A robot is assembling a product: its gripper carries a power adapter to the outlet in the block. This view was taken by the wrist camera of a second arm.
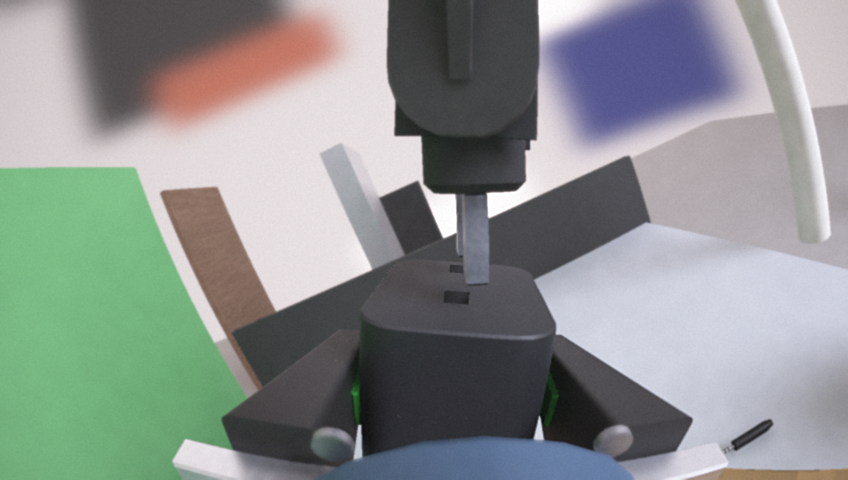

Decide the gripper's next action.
Tilt the power adapter's rear end 5.2 degrees to the right, pivoting on its leading end. Twist it 5.6 degrees clockwise, as seen from its rear end. Move the power adapter 2.4 mm to the left and 5.8 mm away from the viewer. Then push it straight in.
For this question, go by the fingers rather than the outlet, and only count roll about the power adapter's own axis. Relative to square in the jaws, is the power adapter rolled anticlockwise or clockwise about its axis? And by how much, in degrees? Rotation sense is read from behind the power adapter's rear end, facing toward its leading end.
12.6 degrees anticlockwise
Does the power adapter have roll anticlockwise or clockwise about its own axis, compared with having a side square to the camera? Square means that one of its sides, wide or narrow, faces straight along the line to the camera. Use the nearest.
Anticlockwise
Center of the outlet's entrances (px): (458, 281)
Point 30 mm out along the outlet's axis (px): (466, 148)
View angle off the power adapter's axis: 75.2 degrees
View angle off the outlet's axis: 73.1 degrees
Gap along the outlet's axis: 5.3 mm
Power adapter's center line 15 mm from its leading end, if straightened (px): (475, 195)
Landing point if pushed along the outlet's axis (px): (468, 290)
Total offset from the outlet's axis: 6.2 mm
